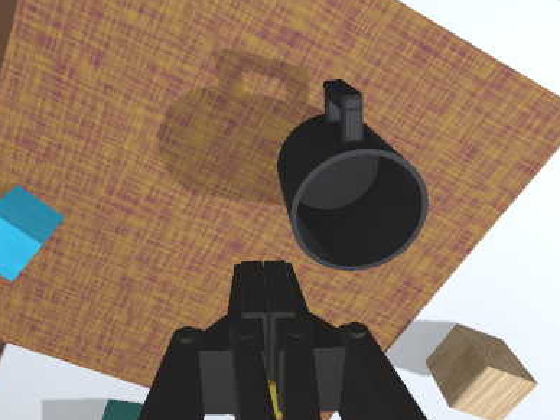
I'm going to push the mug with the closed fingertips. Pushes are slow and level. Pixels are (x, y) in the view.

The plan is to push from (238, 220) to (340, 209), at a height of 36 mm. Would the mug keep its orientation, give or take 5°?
No
